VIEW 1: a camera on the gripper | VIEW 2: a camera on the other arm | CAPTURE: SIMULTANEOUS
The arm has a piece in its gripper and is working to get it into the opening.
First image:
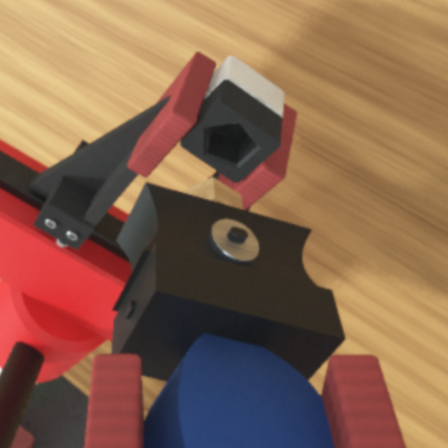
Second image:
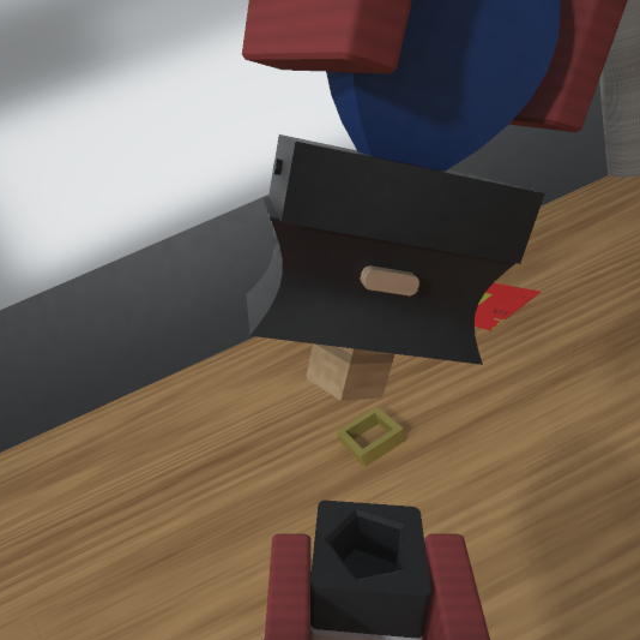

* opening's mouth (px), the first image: (228, 144)
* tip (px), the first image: (209, 199)
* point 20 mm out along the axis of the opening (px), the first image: (218, 199)
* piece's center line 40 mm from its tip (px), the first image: (227, 382)
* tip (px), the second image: (344, 383)
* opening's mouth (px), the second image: (369, 543)
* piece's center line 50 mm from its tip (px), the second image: (429, 43)
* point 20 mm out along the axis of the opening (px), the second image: (377, 454)
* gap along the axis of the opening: 28.8 mm
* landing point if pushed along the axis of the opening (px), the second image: (339, 512)
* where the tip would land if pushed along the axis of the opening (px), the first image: (226, 117)

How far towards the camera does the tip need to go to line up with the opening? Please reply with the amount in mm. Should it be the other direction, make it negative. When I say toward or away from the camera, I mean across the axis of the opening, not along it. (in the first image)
-8.3

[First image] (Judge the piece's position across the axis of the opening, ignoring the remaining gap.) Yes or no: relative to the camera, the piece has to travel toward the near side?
No

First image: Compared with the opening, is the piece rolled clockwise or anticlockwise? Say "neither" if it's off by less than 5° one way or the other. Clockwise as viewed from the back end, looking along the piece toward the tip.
anticlockwise

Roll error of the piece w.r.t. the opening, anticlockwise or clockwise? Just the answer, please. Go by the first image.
anticlockwise

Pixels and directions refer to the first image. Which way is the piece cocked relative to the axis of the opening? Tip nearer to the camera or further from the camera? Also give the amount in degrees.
further, 1°

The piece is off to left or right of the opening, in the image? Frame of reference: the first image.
Left

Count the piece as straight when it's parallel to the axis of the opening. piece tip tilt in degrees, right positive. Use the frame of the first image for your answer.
-12

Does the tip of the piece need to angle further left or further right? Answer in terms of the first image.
Further right
